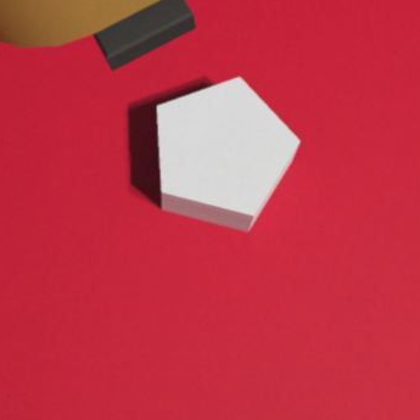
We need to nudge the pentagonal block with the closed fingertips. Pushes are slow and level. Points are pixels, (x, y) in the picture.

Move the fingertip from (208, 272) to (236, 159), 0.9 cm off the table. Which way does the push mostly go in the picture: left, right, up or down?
up

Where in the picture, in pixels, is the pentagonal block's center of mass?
(220, 155)

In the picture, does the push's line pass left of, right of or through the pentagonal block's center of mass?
Right of it

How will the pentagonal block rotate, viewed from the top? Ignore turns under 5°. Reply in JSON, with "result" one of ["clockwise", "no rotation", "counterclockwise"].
{"result": "counterclockwise"}
